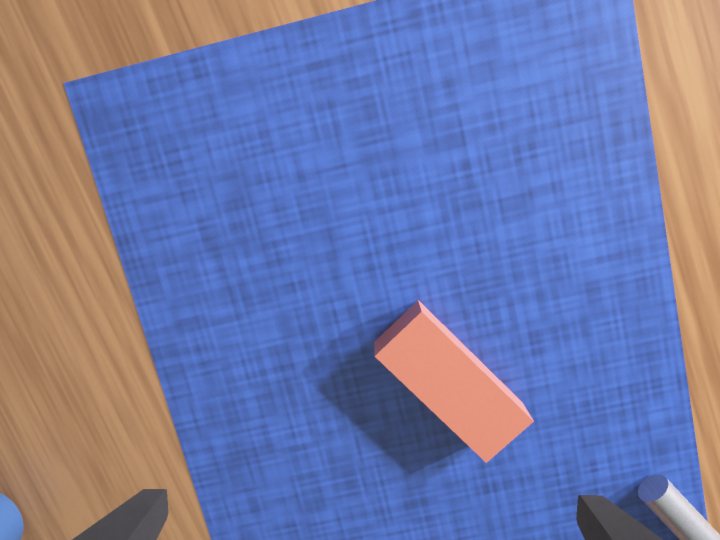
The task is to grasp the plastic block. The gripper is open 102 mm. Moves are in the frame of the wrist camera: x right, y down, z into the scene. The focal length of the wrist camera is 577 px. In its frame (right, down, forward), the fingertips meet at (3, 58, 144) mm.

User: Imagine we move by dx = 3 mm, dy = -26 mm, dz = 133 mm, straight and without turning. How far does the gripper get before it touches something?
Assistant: All the way

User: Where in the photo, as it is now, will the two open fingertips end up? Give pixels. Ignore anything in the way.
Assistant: (265, 336) and (478, 338)

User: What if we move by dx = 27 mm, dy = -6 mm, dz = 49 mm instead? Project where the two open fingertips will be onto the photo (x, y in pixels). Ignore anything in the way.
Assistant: (295, 424) and (601, 427)

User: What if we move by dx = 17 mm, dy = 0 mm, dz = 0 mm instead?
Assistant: (236, 501) and (646, 507)

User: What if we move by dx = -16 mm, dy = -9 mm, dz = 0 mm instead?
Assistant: (102, 466) and (510, 472)

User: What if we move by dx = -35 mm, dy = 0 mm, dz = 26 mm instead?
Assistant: (77, 464) and (423, 469)

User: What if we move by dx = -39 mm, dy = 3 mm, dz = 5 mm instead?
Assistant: (23, 504) and (416, 509)

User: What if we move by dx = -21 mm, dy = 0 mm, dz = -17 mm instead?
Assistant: (48, 532) and (511, 539)

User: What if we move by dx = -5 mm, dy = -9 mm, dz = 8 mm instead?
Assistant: (159, 454) and (546, 459)

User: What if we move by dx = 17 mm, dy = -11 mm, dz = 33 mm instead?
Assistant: (258, 420) and (591, 424)
